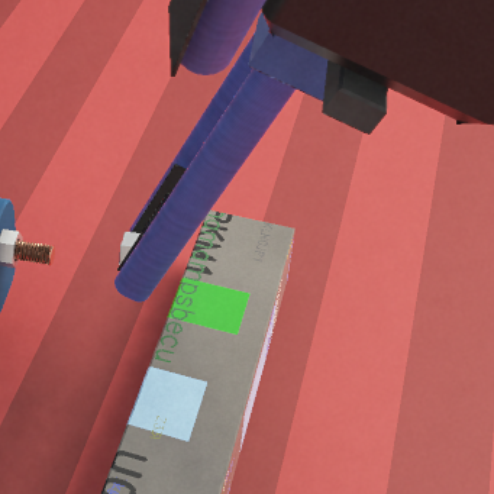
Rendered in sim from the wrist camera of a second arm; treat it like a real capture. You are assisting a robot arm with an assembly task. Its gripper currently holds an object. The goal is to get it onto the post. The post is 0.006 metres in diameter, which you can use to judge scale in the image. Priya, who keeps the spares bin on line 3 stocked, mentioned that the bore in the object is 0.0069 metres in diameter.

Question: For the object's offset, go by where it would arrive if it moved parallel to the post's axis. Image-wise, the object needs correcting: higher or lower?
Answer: Lower

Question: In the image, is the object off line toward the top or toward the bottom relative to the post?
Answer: Toward the top

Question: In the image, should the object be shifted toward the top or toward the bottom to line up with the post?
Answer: Toward the bottom

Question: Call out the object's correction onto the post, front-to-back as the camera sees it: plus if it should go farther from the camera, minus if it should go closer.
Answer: +5.0 mm

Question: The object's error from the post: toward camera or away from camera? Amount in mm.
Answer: Toward camera, 5.0 mm.

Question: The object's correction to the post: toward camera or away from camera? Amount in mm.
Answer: Away from camera, 5.0 mm.
